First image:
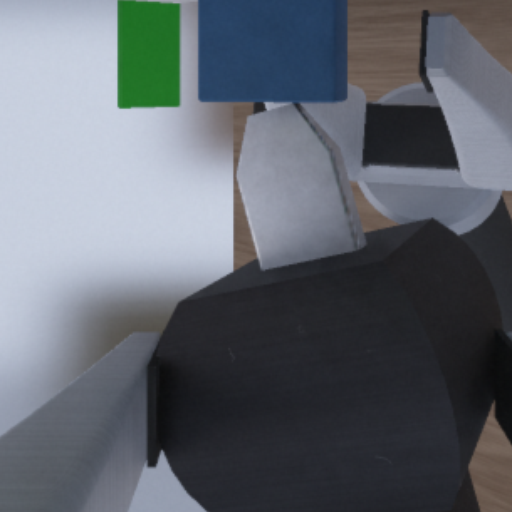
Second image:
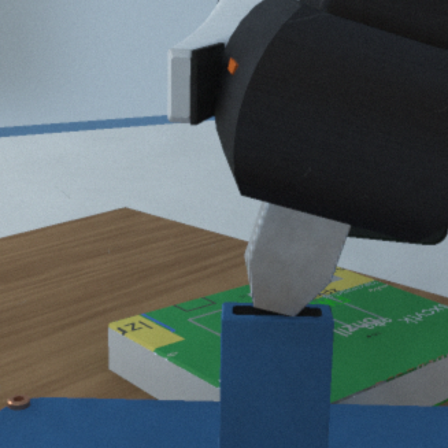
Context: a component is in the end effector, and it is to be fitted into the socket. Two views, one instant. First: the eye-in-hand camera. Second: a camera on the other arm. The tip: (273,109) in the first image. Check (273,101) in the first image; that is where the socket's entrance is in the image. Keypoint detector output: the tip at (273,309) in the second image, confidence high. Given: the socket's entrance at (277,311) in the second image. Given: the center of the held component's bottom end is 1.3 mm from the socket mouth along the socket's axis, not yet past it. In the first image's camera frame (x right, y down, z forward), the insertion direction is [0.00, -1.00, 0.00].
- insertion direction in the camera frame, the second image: [-0.02, 0.97, 0.24]

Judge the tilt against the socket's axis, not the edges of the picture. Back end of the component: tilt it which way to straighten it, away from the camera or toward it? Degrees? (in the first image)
Away from the camera, 4.9°

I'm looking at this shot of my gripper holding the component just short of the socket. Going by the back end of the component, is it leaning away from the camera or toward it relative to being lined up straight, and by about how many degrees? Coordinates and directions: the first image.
Toward the camera, 4.9°
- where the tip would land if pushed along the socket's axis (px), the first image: (273,100)

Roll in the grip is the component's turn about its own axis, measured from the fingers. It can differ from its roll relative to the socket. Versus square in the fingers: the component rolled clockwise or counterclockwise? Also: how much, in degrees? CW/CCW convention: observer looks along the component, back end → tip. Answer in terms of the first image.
counterclockwise, 23.2 degrees
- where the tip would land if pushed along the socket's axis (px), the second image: (273,315)
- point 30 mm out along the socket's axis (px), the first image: (273,290)
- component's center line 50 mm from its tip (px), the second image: (356,67)
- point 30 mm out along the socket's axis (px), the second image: (282,165)
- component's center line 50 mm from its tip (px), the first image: (356,416)

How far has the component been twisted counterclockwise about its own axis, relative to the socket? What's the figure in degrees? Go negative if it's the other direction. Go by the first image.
6.9

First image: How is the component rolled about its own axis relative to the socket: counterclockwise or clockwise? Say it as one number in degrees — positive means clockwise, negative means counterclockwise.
-6.9
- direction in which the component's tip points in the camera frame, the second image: [-0.30, 0.93, 0.23]

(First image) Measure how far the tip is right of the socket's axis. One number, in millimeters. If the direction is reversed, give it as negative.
0

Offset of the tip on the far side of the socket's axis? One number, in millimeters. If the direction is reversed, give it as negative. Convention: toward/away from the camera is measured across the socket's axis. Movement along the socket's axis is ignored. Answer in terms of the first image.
3

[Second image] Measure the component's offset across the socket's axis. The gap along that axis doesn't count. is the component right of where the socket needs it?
no

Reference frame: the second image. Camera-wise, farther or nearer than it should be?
Nearer

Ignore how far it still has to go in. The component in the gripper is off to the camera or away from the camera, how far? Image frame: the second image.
To the camera, 3 mm.
